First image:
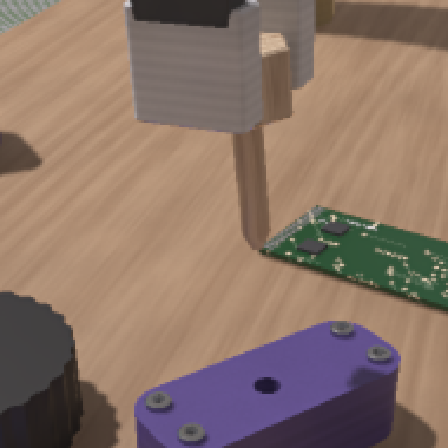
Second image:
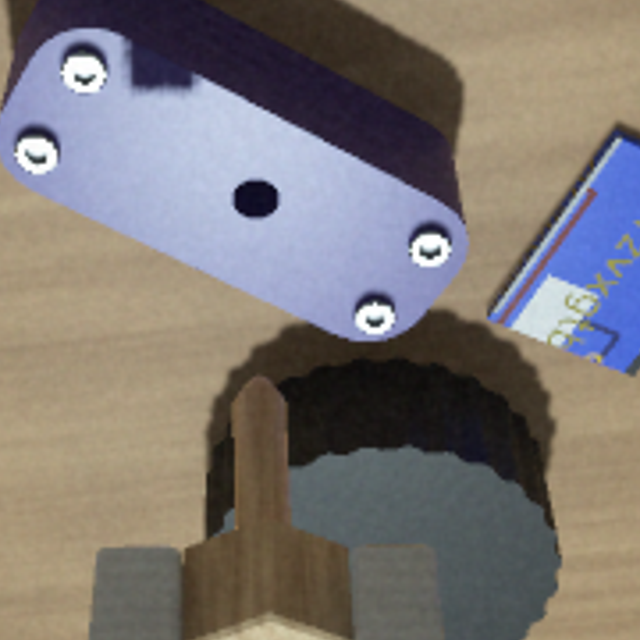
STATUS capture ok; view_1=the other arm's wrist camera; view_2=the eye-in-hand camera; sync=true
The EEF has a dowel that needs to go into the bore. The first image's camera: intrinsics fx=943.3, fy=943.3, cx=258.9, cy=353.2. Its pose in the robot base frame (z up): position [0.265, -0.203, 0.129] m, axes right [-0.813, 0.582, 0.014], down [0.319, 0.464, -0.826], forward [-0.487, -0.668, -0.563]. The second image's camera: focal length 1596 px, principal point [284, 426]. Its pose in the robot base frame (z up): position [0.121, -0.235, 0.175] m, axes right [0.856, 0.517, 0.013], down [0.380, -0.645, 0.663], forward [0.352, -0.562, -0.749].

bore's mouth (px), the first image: [267, 385]
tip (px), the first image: [257, 247]
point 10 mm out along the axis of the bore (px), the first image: [268, 343]
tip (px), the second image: [258, 383]
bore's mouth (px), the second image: [256, 199]
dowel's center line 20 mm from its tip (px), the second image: [263, 532]
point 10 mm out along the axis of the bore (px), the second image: [256, 248]
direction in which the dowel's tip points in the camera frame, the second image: [-0.03, -0.73, 0.69]
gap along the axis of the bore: 30.5 mm
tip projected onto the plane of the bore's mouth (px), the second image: [258, 216]
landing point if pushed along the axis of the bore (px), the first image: [255, 383]
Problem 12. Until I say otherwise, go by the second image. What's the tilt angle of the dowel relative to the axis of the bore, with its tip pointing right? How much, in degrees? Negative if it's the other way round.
-1
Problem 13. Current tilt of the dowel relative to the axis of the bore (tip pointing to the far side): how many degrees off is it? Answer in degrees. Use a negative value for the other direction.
-5
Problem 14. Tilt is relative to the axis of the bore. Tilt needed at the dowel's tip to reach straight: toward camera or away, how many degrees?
Away, 5°
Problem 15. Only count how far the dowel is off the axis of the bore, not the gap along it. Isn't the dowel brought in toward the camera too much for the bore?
No
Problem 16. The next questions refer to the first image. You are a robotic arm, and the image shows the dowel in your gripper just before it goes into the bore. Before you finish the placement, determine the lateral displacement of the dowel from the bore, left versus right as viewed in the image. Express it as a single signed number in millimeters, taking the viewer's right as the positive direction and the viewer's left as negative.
-2.4 mm
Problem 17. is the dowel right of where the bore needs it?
no
